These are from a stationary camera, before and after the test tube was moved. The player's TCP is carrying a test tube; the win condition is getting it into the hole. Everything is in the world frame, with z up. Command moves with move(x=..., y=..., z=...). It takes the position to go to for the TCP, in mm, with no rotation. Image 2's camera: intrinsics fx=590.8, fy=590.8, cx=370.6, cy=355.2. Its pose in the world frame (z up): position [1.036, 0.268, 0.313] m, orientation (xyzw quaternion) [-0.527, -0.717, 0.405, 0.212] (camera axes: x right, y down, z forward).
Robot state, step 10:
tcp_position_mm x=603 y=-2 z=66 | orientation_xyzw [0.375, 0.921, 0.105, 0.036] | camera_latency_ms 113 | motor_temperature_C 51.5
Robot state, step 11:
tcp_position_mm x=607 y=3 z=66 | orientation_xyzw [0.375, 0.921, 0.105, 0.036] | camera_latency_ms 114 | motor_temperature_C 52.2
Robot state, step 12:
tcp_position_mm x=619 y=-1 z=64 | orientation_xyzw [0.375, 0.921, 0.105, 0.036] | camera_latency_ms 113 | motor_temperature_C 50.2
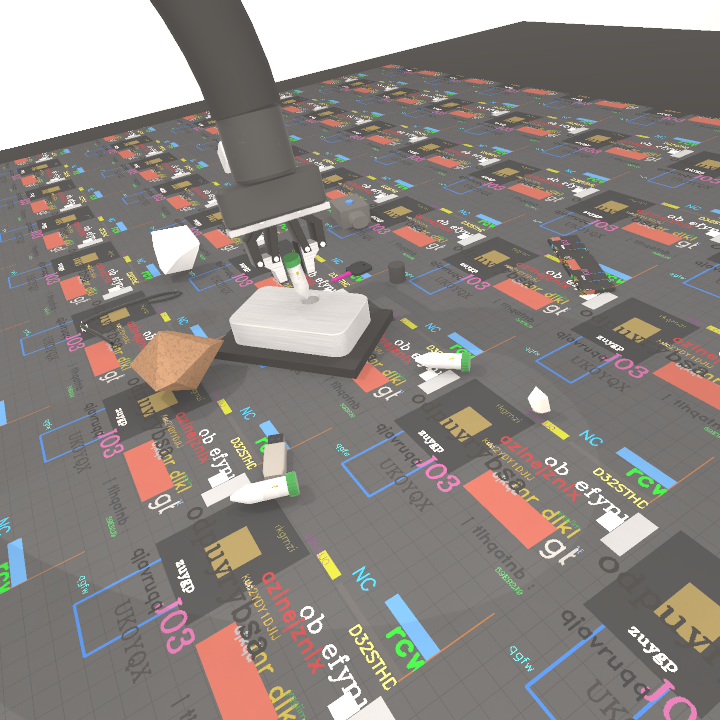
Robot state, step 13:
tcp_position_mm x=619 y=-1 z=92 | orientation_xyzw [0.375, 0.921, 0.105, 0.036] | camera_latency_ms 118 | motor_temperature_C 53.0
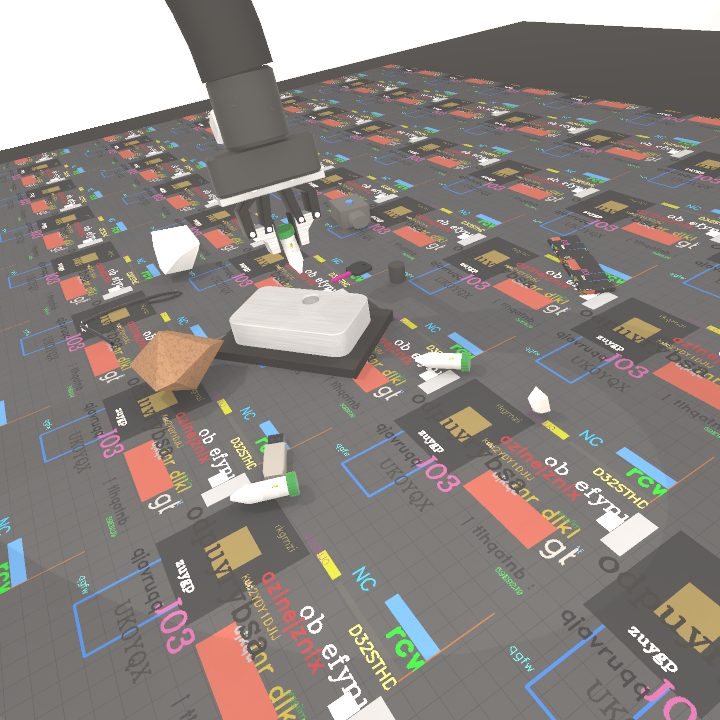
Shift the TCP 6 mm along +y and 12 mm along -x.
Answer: move(x=607, y=5, z=92)
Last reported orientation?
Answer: [0.375, 0.921, 0.105, 0.036]
